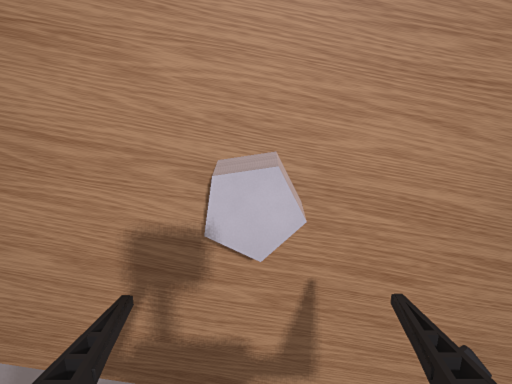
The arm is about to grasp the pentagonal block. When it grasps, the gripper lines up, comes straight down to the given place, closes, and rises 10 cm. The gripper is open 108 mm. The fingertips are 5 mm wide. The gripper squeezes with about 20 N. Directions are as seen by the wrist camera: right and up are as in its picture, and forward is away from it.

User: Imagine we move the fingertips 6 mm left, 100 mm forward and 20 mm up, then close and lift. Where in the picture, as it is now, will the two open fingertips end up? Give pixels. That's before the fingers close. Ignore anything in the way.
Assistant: (168, 230) and (332, 229)

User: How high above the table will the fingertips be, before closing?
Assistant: 15 mm

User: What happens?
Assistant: It slips out as the fingers close.
